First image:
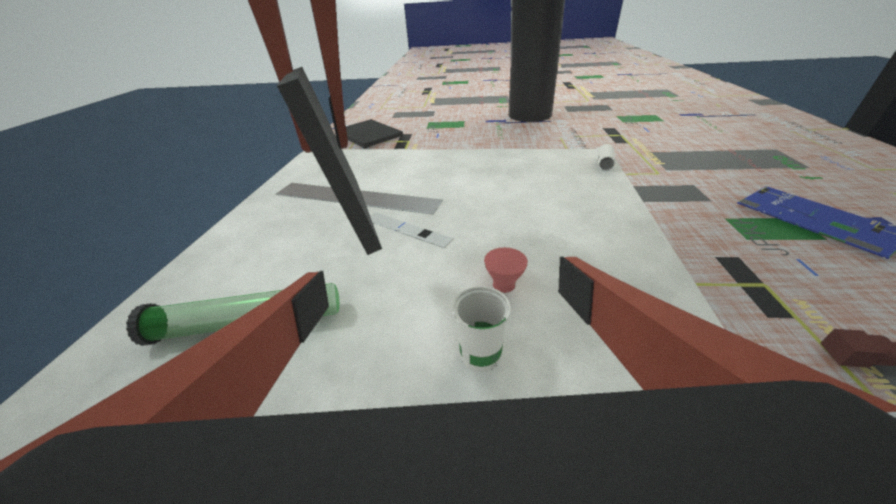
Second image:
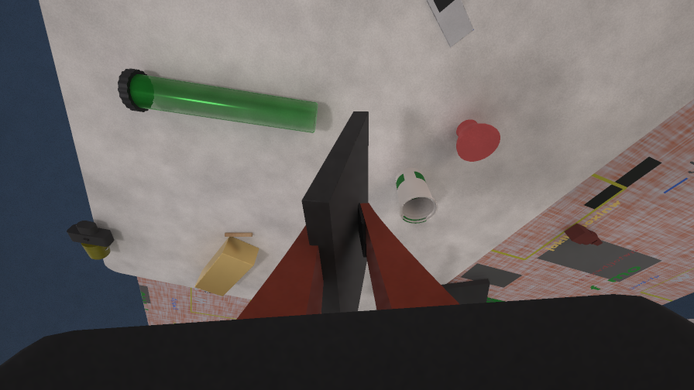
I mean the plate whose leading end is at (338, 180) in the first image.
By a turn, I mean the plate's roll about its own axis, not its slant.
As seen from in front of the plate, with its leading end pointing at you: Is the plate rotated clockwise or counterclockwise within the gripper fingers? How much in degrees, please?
Counterclockwise, 15°

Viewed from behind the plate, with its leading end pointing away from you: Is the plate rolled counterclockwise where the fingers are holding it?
No

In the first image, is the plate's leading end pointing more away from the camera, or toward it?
Toward

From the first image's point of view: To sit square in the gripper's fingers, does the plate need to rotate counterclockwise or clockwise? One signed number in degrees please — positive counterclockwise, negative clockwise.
-15
